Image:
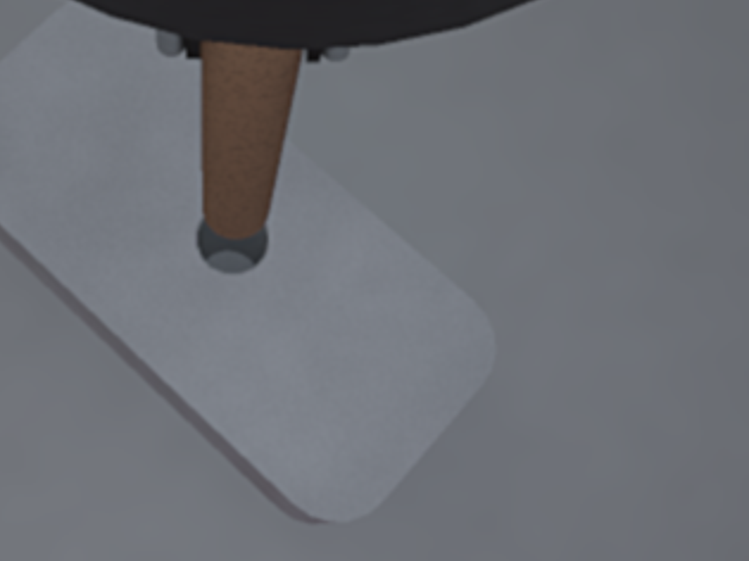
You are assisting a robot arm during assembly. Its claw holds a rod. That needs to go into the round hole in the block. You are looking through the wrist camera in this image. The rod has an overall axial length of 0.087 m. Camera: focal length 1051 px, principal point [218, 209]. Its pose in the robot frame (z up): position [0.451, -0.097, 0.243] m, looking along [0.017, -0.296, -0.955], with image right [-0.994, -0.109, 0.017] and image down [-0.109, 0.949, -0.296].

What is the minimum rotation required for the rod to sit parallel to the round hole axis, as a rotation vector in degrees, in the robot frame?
[0, 0, 0]
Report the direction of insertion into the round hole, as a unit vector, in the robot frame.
[0.00, 0.00, -1.00]
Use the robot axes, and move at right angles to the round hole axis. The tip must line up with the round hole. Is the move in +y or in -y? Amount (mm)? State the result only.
0.7 mm +y
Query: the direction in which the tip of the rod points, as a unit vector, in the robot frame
[0.00, 0.00, -1.00]
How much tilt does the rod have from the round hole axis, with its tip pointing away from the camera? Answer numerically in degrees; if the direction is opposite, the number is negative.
0
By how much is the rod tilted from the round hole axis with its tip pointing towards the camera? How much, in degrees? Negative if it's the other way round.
0
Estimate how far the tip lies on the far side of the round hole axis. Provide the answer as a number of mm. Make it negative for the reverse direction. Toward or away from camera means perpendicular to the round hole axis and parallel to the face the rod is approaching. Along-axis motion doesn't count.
0.7
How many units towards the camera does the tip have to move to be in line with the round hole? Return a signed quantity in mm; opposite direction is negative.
0.7
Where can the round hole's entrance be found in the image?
[232, 238]
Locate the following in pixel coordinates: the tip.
[235, 206]
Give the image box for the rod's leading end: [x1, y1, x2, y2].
[201, 173, 270, 238]
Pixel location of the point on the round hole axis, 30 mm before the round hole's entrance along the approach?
[237, 191]
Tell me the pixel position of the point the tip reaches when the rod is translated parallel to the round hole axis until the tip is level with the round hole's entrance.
[232, 234]
